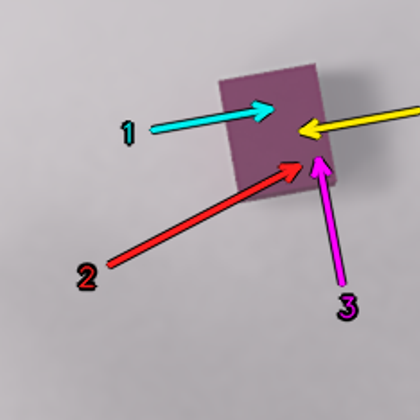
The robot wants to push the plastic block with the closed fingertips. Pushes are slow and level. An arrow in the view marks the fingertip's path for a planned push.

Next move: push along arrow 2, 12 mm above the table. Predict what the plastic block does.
It slides, and turns counterclockwise by about 35° (seen from above).
